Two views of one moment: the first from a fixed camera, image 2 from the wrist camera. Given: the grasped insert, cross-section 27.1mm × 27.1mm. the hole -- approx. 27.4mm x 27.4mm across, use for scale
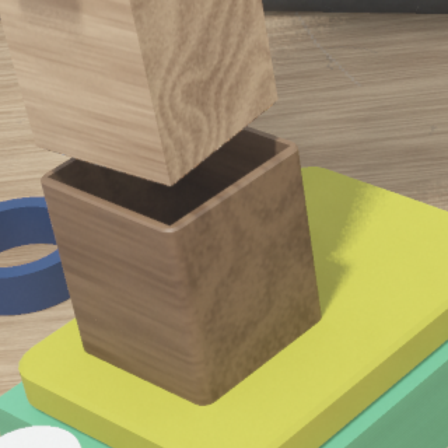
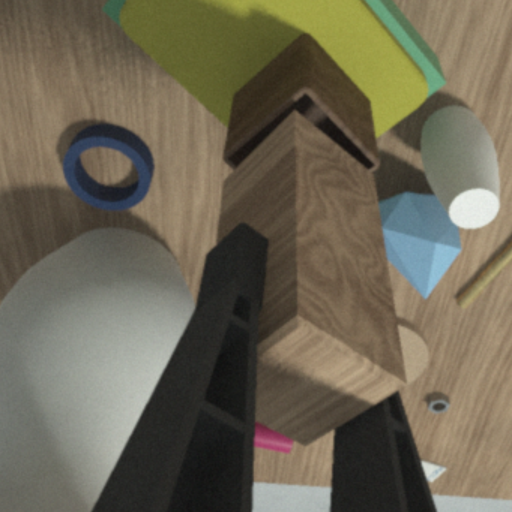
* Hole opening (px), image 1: (169, 161)
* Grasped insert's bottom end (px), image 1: (159, 129)
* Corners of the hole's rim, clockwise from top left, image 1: (47, 176), (168, 103), (290, 145), (169, 226)
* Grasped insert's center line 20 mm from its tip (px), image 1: (133, 12)
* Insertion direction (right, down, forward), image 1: [0.08, 0.77, 0.63]
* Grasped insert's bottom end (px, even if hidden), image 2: (298, 175)
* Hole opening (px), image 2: (301, 161)
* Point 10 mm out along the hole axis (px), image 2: (300, 183)
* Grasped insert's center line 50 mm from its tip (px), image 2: (300, 314)
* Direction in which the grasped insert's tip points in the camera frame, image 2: [0.01, -0.69, 0.72]
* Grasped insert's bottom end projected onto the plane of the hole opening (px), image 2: (298, 163)
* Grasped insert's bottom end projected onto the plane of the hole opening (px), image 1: (165, 159)

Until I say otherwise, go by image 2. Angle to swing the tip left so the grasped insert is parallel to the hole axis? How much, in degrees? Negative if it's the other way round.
-1

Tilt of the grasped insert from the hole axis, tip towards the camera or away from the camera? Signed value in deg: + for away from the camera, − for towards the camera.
-1

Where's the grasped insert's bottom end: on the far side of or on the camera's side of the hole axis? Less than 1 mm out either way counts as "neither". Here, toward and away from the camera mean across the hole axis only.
neither

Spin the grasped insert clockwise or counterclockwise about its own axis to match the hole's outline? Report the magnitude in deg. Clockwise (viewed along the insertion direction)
Clockwise, 5°
